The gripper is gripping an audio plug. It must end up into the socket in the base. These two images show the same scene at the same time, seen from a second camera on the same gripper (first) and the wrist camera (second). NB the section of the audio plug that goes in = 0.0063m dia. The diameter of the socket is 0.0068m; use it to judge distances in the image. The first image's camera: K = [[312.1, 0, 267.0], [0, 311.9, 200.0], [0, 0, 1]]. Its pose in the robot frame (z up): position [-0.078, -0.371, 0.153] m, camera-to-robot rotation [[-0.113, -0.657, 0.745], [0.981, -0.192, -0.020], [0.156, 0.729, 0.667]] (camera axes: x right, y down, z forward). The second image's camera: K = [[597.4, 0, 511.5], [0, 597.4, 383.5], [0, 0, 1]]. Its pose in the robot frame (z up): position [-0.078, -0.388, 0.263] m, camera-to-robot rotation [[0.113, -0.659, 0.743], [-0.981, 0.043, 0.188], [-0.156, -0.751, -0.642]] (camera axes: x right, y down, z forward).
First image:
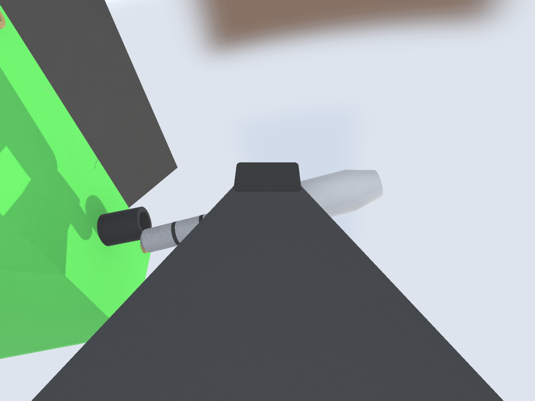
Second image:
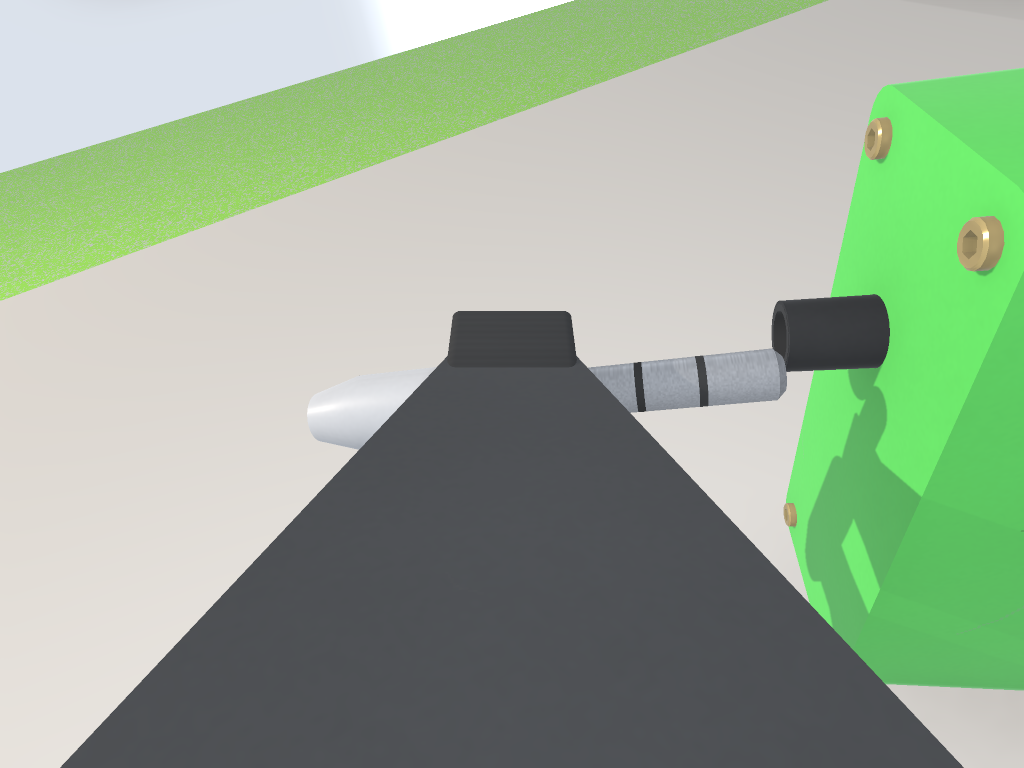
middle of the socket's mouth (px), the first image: (144, 222)
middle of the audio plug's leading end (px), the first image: (144, 241)
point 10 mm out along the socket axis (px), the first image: (179, 215)
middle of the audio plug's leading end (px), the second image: (782, 373)
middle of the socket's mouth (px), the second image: (780, 336)
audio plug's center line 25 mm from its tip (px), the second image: (577, 392)
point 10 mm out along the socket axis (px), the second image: (700, 340)
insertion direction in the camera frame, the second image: [0.98, -0.04, -0.19]
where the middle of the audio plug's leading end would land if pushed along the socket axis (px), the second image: (793, 373)
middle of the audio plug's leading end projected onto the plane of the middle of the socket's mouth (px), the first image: (139, 242)
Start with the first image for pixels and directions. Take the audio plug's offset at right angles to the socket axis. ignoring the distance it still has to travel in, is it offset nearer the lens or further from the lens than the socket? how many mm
nearer the lens, 5.4 mm
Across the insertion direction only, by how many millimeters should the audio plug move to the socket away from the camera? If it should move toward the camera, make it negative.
+5.4 mm
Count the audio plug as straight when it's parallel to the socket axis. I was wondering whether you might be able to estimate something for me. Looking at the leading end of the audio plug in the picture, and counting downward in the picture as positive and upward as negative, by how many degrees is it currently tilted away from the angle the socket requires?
+3°
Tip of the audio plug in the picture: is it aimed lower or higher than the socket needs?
lower
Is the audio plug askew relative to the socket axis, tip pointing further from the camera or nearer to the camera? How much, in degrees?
3 deg further
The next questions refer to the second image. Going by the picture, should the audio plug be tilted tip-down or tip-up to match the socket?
tip-down
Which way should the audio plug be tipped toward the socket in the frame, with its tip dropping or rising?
dropping
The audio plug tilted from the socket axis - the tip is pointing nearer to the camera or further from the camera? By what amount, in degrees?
3 deg nearer
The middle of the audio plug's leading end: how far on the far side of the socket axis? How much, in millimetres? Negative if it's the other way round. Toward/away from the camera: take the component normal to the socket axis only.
-5.8
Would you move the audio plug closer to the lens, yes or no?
No
